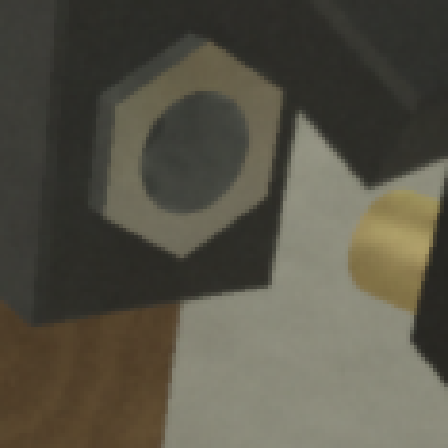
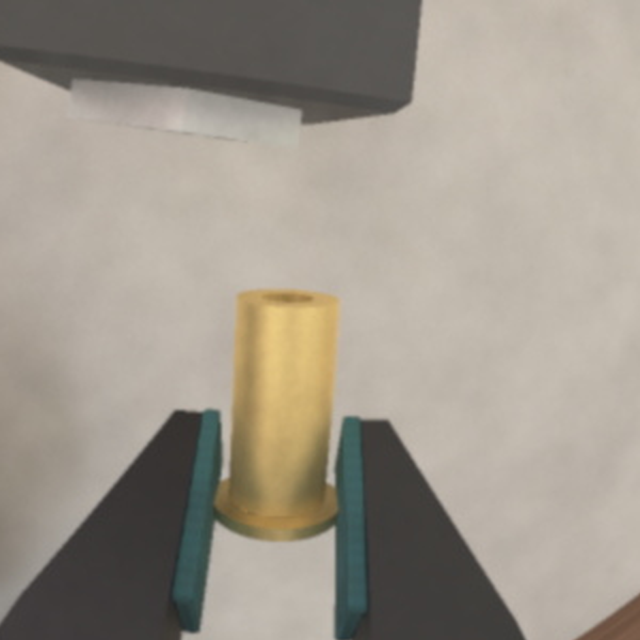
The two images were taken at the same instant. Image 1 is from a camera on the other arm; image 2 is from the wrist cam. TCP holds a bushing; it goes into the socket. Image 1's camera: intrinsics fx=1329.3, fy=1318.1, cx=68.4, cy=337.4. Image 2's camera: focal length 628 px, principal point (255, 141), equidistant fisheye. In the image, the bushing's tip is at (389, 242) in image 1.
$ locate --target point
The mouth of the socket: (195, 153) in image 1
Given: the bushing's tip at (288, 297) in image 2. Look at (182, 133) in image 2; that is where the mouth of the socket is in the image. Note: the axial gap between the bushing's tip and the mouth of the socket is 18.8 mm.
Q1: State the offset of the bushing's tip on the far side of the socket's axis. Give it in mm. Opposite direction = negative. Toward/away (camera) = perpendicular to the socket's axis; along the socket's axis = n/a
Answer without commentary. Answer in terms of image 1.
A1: 16.8

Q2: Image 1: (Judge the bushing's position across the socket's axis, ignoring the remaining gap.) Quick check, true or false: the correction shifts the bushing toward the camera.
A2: True

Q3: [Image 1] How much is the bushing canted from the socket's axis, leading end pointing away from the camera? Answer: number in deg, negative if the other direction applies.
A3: -2

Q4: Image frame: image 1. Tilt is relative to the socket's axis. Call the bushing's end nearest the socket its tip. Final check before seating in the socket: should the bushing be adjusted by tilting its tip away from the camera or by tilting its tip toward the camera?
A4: It should be adjusted by tilting its tip 2° away from the camera.
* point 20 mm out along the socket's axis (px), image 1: (297, 211)
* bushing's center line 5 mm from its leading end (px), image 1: (421, 255)
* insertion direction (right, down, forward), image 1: [-0.48, -0.42, 0.77]
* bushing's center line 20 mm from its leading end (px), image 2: (280, 442)
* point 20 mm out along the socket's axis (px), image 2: (161, 306)
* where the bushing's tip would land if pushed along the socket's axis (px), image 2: (308, 150)
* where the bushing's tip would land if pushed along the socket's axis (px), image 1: (291, 188)
